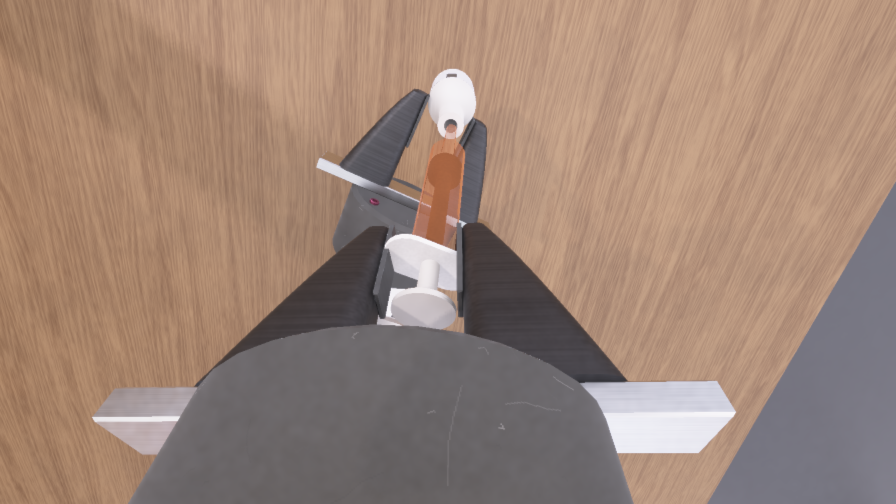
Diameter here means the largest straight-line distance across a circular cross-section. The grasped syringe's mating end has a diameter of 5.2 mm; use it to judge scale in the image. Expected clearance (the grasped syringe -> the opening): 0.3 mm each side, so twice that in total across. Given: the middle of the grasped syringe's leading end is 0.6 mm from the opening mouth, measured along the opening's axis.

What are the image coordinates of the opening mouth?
(450, 125)

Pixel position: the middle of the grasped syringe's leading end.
(451, 129)

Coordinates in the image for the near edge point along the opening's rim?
(451, 118)

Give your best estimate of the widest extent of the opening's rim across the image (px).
14

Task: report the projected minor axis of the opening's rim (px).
14

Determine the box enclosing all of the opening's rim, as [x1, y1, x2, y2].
[443, 118, 457, 132]

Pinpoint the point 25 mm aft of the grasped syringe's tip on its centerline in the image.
(446, 161)

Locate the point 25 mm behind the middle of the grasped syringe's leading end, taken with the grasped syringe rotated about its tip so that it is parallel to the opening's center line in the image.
(450, 149)

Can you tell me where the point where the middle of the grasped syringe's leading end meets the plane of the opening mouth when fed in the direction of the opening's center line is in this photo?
(451, 128)

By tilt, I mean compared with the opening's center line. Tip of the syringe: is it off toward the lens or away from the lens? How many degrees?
Toward the lens, 11°

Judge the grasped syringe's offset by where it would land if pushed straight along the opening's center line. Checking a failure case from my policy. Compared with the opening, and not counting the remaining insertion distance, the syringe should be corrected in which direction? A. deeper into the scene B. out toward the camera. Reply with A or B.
B

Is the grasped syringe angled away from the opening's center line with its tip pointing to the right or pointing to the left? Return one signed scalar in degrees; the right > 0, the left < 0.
3
